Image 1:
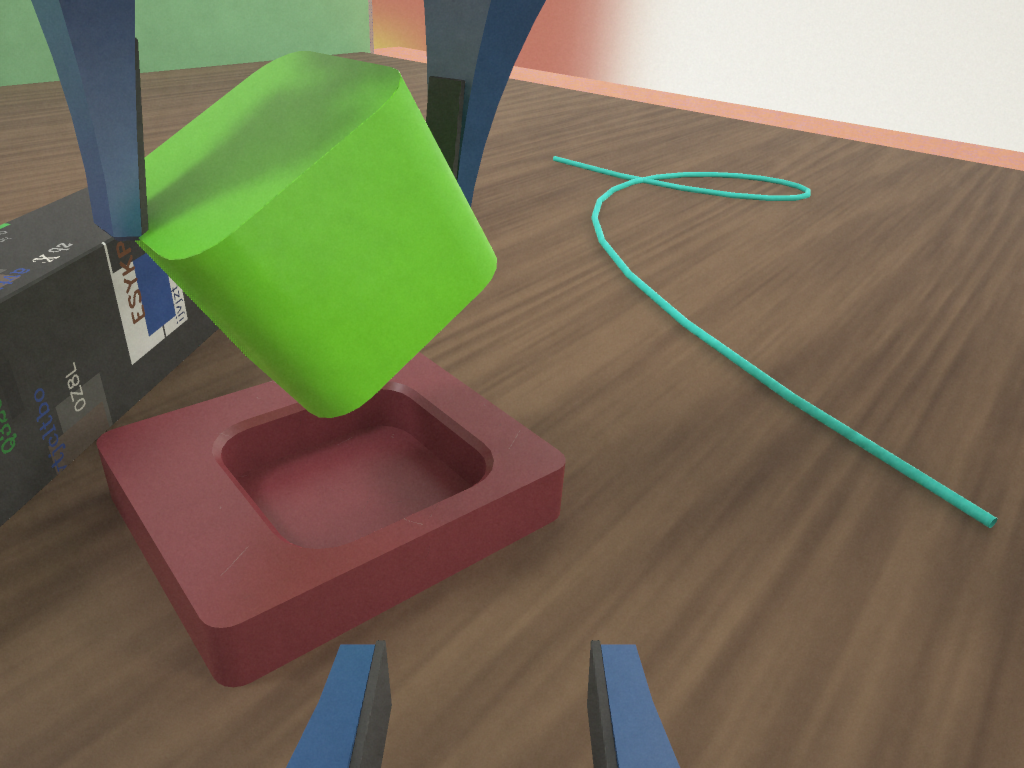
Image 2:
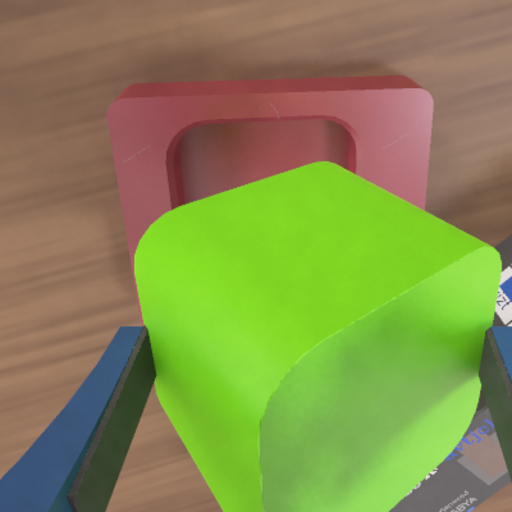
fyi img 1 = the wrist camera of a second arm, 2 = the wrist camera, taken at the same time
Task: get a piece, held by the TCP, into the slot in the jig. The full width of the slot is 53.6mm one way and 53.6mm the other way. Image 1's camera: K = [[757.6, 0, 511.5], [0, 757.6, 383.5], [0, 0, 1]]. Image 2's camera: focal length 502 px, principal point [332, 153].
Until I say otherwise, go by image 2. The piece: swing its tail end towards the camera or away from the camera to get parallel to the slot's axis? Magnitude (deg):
Towards, 3 degrees

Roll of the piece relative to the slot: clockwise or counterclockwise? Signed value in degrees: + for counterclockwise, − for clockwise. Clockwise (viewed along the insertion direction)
1

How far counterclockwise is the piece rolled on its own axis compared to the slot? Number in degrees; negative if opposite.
1

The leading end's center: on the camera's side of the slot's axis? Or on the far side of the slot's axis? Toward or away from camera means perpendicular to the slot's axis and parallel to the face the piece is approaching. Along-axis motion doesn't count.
Camera's side

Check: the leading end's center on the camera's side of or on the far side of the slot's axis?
Camera's side

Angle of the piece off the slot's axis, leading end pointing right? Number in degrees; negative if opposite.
-30

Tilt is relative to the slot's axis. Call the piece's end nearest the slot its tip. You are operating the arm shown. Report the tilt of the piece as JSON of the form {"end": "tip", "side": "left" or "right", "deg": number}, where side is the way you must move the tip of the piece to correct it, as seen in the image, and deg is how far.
{"end": "tip", "side": "right", "deg": 30}
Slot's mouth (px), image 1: [353, 451]
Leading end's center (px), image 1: [363, 302]
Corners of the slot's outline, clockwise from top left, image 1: [205, 436], [389, 376], [504, 466], [303, 557]
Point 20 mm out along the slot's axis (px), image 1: [348, 382]
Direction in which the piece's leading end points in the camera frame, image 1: [0.37, 0.61, 0.70]
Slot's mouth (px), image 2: [269, 207]
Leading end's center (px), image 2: [259, 283]
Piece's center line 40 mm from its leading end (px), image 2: [382, 401]
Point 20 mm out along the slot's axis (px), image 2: [272, 242]
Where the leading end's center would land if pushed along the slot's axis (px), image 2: [256, 203]
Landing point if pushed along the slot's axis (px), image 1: [371, 449]
